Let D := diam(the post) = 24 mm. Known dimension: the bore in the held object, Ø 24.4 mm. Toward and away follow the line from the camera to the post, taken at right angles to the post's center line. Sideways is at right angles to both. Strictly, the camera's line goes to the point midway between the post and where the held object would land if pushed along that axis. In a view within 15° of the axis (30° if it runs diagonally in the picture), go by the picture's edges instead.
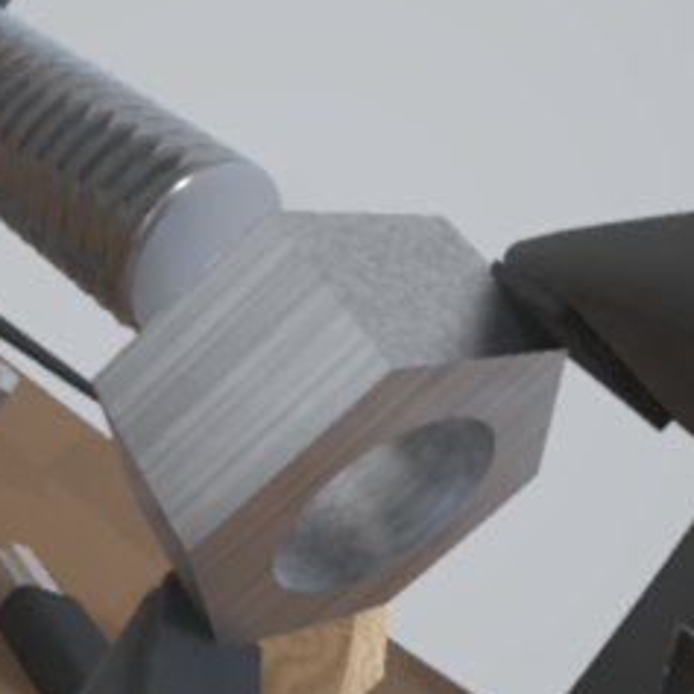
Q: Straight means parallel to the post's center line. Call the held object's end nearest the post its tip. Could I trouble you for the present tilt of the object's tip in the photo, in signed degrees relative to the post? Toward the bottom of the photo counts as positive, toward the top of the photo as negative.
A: -14°
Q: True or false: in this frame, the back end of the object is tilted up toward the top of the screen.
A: False
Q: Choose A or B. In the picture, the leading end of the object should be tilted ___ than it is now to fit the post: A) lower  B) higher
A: A
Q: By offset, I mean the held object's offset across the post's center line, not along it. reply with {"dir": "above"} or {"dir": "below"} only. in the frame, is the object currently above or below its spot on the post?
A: {"dir": "below"}
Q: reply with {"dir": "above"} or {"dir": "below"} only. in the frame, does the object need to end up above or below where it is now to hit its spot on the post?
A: {"dir": "above"}
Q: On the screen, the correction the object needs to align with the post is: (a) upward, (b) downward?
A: (a) upward
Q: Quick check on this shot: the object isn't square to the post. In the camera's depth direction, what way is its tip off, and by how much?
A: Away from the camera, 4°
